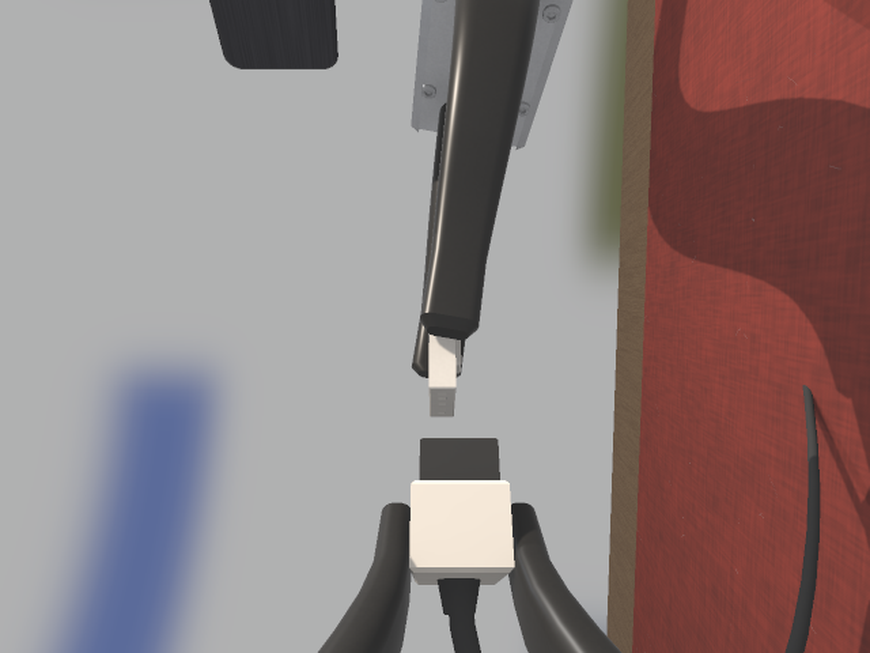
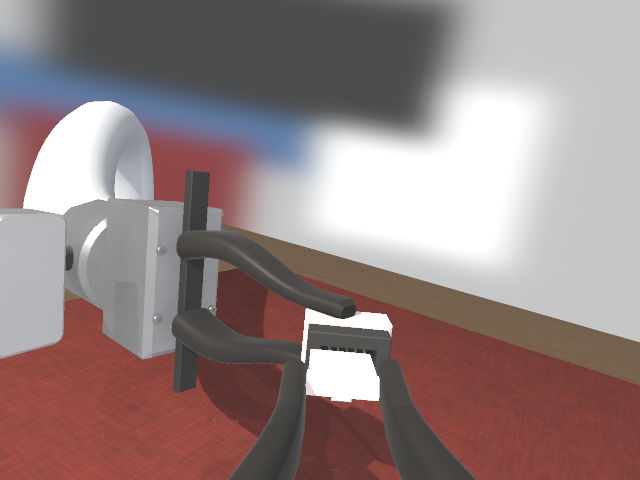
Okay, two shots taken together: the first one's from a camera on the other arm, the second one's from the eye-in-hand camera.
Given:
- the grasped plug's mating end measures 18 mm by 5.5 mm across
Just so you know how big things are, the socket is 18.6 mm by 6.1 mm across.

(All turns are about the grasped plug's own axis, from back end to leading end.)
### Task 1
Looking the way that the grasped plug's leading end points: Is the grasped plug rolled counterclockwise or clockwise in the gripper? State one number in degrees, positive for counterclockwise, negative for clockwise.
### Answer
-6
